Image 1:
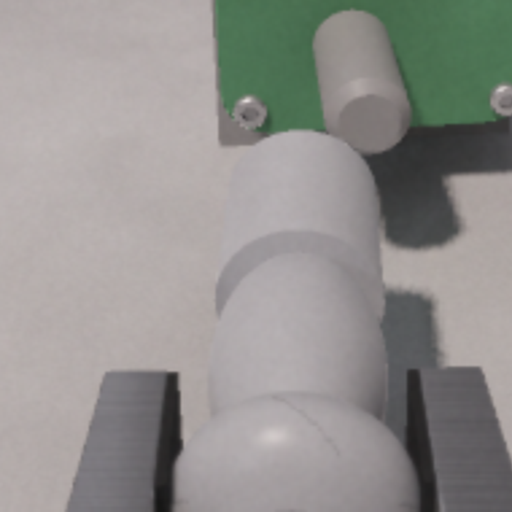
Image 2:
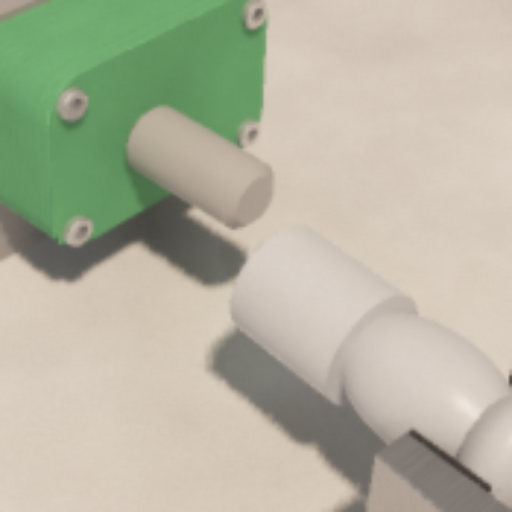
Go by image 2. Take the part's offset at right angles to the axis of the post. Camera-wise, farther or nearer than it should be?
Nearer

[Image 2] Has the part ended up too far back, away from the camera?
No

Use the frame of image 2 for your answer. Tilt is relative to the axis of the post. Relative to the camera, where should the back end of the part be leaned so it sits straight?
Away from the camera

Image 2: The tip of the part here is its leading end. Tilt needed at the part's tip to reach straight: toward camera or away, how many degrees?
Toward, 3°

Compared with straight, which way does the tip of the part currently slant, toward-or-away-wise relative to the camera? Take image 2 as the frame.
Away from the camera

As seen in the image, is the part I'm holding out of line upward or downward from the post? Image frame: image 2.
downward

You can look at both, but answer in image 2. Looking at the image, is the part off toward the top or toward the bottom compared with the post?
It's off toward the bottom of the image.

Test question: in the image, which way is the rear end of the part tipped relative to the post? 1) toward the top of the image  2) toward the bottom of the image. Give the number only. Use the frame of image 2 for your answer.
2

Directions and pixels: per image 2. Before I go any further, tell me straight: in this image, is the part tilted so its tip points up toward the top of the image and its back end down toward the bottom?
Yes
